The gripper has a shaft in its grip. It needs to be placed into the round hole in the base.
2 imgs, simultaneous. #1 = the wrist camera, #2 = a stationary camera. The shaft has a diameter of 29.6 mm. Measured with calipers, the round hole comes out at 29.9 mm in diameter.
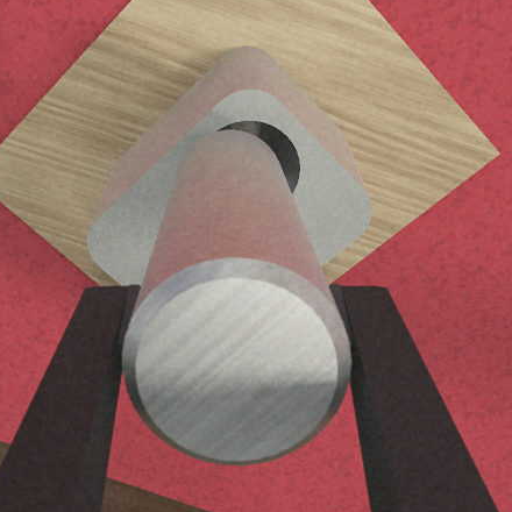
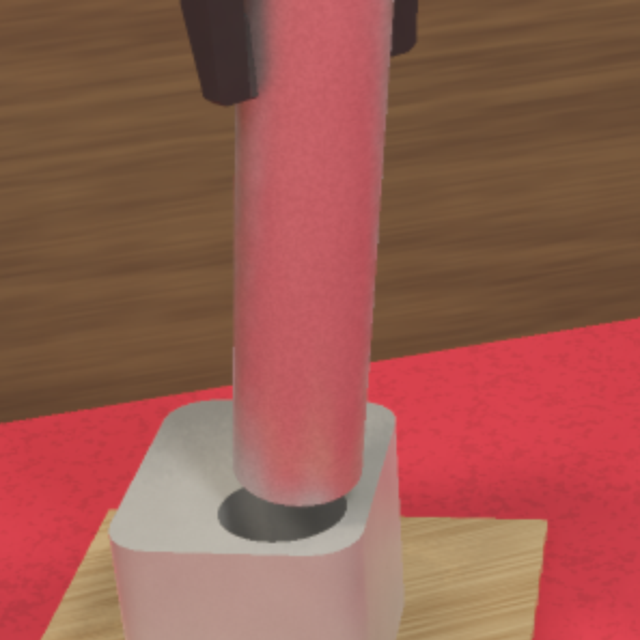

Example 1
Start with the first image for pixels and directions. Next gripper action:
Swing the shaft's rear end 11° away from the camera, pivoting on its tip. Shift the shaft 5 mm right. Then push it straight in.
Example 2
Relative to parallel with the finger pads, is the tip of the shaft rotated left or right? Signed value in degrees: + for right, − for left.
-1
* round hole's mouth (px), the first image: x=247, y=170
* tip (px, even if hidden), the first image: x=229, y=182
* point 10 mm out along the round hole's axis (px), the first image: x=248, y=184
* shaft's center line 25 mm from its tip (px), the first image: x=230, y=201
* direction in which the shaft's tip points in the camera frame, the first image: [0.06, -0.31, 0.95]
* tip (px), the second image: x=297, y=472
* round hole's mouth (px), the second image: x=282, y=509
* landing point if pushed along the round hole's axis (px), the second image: x=299, y=500
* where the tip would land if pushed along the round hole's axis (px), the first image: x=229, y=172
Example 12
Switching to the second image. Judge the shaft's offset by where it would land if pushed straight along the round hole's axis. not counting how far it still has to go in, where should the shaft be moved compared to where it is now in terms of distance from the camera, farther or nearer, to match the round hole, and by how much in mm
nearer, 3 mm
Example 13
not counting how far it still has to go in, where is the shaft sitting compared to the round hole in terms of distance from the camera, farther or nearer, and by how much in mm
farther, 3 mm
